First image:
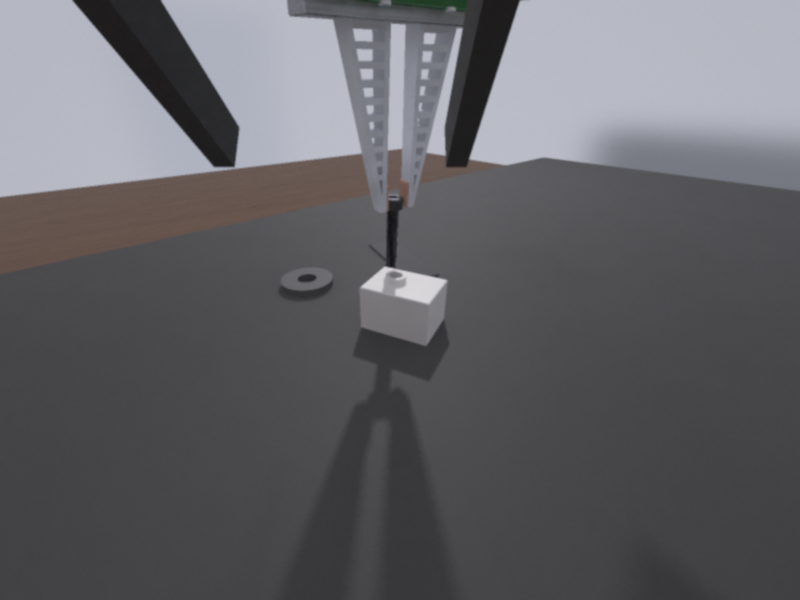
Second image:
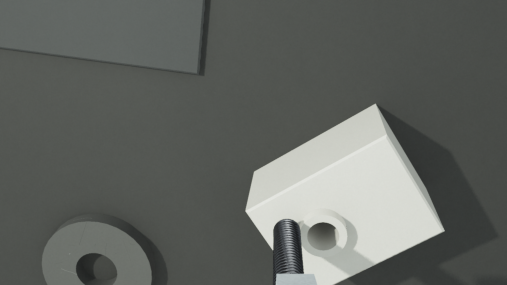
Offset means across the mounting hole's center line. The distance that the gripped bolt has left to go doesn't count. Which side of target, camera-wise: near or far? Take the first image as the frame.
Far.
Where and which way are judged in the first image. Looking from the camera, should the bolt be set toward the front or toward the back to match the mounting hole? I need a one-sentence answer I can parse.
It should be set toward the front.
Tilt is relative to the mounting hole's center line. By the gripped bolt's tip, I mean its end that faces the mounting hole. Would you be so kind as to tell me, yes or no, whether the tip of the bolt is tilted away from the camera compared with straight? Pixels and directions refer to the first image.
Yes
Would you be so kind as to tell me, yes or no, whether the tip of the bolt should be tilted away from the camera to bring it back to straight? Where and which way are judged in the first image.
No
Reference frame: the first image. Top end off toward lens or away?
toward
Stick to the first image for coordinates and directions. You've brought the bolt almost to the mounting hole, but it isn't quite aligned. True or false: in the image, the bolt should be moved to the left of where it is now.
False
